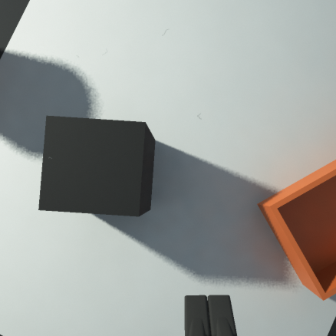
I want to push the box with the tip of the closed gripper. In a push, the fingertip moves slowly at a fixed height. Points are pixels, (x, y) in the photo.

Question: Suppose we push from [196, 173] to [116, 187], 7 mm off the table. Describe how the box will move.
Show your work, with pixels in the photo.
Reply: In the photo, it goes mostly left.
The center of mass is at [106, 169]. Projected to the push's height, it's at [114, 171].
The push's line passes below the center of mass.
Pushing left, below the center of mass, turns it clockwise.
Answer: It slides, and turns clockwise by about 30° (seen from above).
